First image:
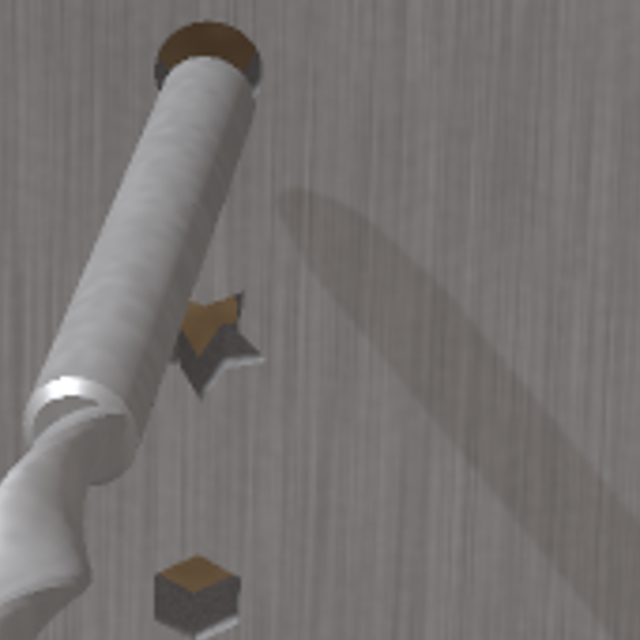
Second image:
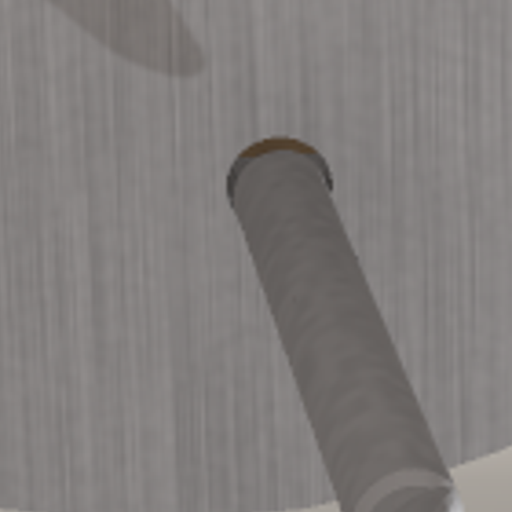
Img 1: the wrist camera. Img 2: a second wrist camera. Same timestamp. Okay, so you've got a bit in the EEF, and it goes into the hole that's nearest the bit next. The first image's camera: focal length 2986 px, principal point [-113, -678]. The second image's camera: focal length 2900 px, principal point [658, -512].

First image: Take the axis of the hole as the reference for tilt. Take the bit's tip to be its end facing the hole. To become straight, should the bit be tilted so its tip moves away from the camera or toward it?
It should be tilted so its tip moves toward the camera.
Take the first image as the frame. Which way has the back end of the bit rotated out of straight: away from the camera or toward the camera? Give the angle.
Toward the camera, 2°
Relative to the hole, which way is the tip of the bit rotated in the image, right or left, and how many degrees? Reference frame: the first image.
Right, 11 degrees
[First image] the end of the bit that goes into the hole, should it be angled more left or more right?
left
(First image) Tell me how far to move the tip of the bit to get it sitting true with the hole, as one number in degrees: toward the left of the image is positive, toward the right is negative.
11°
